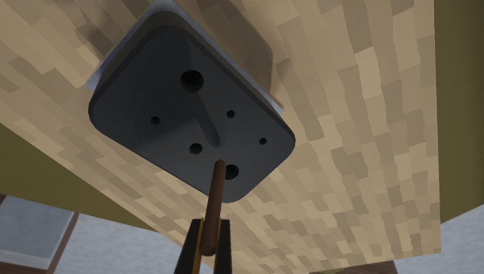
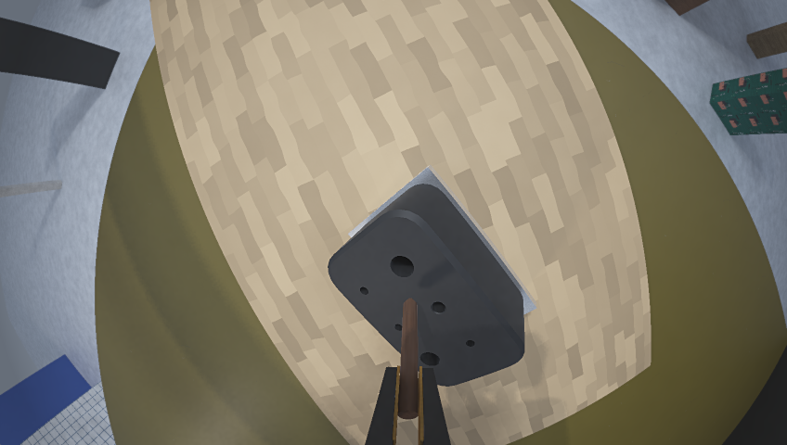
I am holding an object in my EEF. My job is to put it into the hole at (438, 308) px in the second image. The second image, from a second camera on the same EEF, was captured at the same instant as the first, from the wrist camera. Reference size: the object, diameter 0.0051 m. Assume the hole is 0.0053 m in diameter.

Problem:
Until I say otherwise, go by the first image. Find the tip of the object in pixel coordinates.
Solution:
[220, 161]
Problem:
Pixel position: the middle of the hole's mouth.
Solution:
[195, 148]
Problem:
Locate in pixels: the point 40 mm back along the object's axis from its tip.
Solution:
[210, 233]
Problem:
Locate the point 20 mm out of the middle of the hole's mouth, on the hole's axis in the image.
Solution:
[202, 177]
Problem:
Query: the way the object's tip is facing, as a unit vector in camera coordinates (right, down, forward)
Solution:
[0.02, -0.50, 0.87]
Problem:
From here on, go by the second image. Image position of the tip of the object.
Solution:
[410, 300]
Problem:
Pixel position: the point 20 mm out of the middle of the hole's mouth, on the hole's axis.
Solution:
[425, 344]
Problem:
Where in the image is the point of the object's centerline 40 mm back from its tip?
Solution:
[408, 394]
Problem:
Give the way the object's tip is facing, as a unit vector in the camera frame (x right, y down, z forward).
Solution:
[0.05, -0.42, 0.91]
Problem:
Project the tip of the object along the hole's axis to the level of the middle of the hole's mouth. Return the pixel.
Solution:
[413, 292]
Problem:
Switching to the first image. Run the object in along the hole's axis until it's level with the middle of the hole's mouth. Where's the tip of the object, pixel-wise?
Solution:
[218, 155]
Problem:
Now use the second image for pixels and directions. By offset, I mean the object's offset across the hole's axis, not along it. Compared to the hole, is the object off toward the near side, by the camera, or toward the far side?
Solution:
Toward the near side, 3 mm.
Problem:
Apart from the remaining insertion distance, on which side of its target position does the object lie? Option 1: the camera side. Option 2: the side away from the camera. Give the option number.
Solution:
1
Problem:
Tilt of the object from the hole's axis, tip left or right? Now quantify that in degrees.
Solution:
left, 16 degrees
